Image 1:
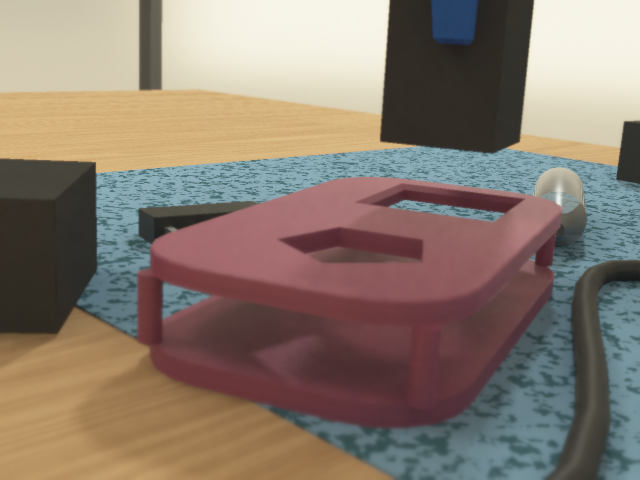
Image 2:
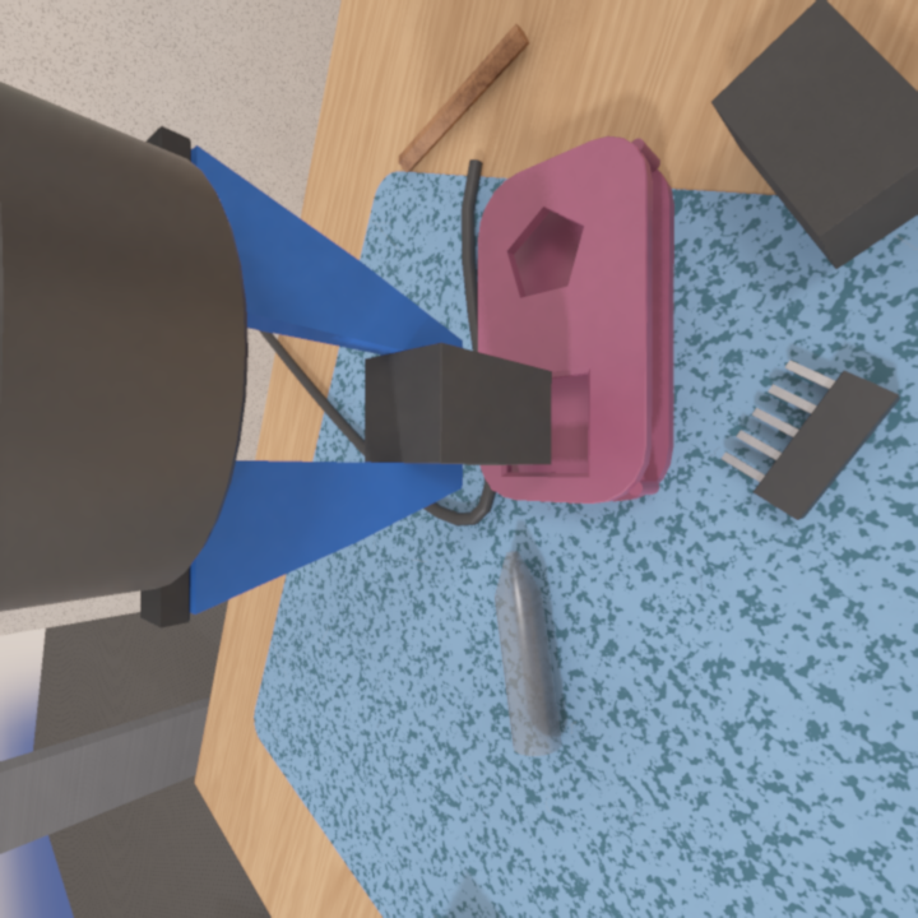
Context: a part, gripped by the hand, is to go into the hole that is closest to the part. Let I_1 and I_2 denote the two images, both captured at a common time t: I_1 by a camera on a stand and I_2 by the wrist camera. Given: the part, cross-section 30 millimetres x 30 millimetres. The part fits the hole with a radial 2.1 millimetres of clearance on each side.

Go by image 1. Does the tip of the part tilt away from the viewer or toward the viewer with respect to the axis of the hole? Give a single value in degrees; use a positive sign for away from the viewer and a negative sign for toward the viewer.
0
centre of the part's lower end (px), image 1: (451, 142)
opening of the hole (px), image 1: (443, 200)
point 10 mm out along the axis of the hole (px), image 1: (446, 164)
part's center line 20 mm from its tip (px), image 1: (458, 66)
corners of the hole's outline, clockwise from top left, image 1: (361, 202), (405, 184), (518, 198), (488, 219)
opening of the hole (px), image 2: (542, 425)
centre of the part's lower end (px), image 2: (513, 420)
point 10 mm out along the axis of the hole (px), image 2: (527, 423)
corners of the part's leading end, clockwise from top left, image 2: (479, 381), (552, 371), (551, 464), (479, 465)
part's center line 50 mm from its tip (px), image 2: (405, 407)
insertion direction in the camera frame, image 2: [0.66, 0.00, 0.75]
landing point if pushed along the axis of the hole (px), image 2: (540, 423)
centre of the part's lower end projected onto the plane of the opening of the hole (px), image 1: (446, 201)

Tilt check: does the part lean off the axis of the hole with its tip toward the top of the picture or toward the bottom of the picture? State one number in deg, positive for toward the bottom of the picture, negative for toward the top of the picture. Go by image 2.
0
